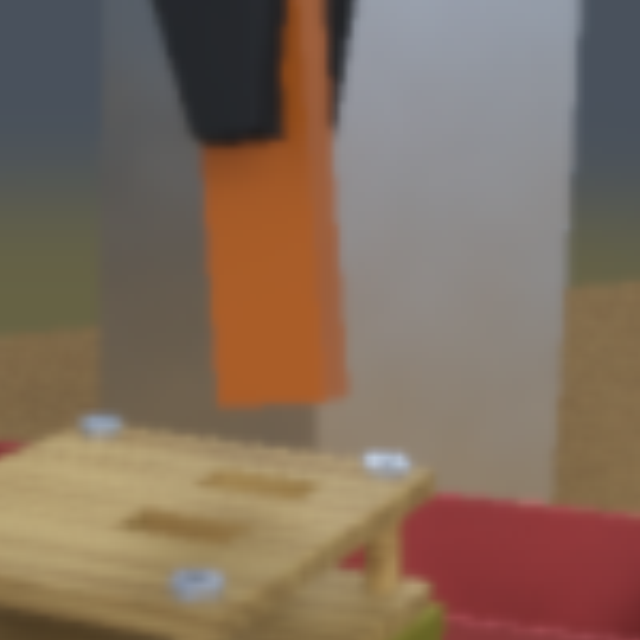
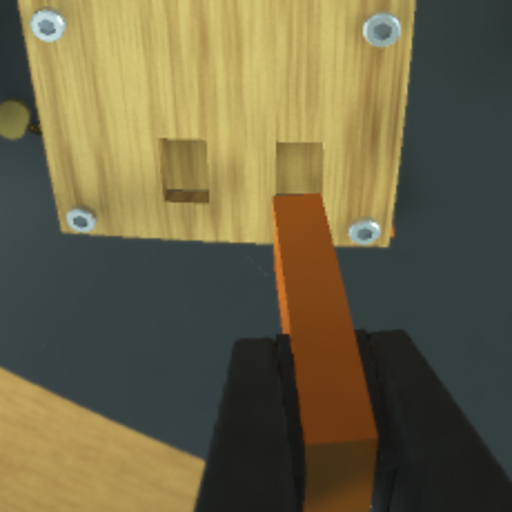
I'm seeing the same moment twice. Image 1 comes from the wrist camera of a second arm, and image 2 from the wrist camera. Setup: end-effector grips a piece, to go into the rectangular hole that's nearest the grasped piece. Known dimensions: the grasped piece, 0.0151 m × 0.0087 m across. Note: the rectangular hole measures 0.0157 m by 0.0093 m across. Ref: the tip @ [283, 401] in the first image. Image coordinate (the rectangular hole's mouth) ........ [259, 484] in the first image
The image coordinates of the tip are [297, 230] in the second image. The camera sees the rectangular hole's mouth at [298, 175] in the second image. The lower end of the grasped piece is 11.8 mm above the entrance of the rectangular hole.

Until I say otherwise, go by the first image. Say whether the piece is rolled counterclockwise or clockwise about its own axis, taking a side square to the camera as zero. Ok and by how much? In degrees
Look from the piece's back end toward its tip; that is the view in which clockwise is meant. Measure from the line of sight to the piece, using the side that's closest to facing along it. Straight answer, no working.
clockwise, 23°
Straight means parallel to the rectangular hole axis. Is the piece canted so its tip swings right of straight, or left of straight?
Right
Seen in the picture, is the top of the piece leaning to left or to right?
left
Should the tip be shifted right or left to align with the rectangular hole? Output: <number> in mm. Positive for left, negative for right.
3.1
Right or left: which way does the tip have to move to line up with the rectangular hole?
left
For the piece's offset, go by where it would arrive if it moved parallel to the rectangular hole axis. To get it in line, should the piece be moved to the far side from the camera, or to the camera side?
To the far side from the camera, 1.2 mm.
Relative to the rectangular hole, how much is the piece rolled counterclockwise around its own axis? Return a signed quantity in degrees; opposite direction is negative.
2
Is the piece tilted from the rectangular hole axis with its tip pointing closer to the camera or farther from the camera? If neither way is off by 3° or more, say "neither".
closer
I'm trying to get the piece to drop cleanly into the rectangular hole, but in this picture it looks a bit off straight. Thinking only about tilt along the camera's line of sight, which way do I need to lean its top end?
Toward the camera
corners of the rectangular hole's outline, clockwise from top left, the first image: [191, 484], [221, 468], [326, 483], [298, 500]
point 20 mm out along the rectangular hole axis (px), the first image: [262, 338]
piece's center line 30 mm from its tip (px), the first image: [268, 175]
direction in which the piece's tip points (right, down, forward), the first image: [0.07, 0.99, 0.11]
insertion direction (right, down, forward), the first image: [-0.03, 0.96, 0.28]
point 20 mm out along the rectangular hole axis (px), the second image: [295, 248]
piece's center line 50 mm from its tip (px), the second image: [332, 436]
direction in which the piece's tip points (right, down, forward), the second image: [0.02, -0.37, 0.93]
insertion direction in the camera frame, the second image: [0.14, -0.51, 0.85]
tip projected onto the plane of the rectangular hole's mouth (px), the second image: [299, 189]
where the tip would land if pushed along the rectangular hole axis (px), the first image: [281, 487]
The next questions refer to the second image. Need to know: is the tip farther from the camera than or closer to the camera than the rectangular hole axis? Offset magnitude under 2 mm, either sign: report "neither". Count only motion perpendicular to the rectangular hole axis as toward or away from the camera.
farther
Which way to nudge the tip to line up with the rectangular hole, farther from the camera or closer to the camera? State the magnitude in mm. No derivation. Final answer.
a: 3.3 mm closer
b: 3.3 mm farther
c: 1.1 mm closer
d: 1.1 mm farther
a
